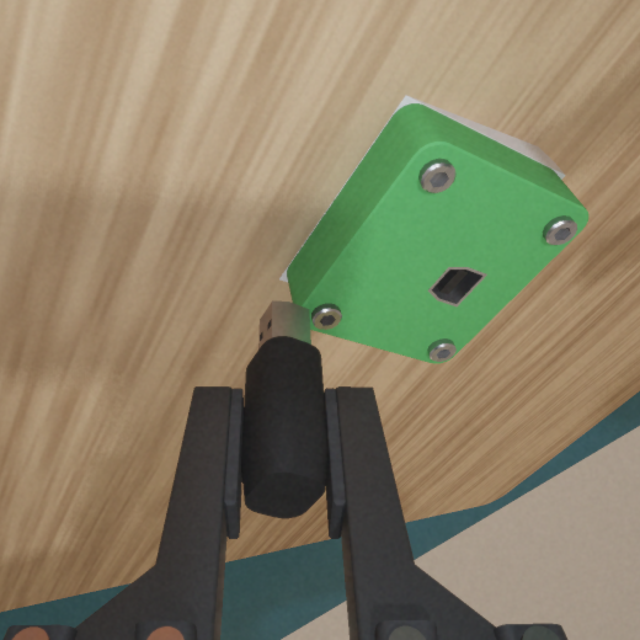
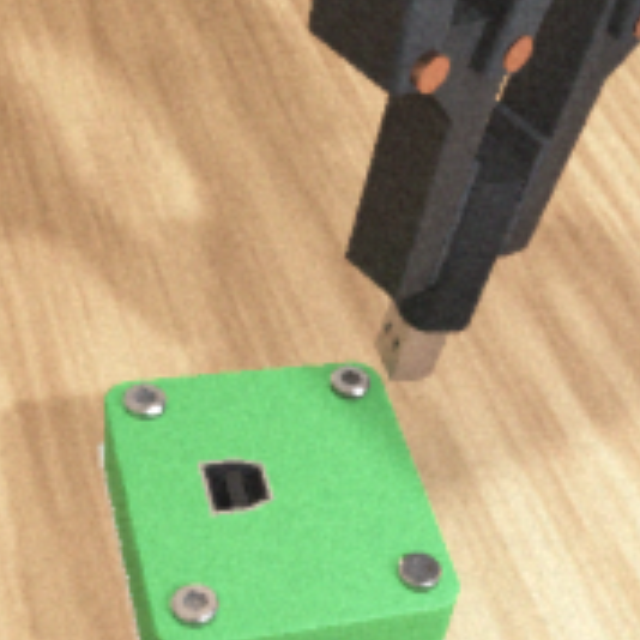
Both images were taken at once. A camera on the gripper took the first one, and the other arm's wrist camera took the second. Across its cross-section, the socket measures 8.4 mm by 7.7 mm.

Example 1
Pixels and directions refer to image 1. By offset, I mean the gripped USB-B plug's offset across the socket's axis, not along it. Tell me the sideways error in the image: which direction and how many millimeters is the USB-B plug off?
Left, 34 mm
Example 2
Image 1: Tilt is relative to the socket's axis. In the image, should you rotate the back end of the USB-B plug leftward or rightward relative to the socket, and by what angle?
Rightward, 6°
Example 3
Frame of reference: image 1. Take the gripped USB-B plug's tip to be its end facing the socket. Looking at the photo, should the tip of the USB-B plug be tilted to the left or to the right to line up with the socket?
To the left.
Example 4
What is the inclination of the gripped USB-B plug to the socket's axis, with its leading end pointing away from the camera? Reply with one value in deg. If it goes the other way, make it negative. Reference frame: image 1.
5
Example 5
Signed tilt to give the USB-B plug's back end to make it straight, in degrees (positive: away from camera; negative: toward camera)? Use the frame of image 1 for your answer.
+5°
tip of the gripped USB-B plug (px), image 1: [282, 315]
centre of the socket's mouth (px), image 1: [455, 285]
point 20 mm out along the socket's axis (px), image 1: [494, 362]
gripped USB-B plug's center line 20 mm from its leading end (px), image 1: [283, 397]
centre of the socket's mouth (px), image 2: [236, 485]
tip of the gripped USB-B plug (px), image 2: [403, 364]
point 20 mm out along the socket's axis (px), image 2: [248, 383]
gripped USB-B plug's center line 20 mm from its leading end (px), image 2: [442, 261]
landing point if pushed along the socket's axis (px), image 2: [402, 371]
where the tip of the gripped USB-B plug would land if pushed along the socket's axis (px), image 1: [281, 309]
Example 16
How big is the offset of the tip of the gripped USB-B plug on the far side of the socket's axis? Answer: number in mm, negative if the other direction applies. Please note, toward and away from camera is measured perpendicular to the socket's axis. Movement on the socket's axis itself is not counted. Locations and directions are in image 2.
28
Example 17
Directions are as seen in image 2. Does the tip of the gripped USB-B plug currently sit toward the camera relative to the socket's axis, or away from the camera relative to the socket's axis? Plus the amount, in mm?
28 mm away
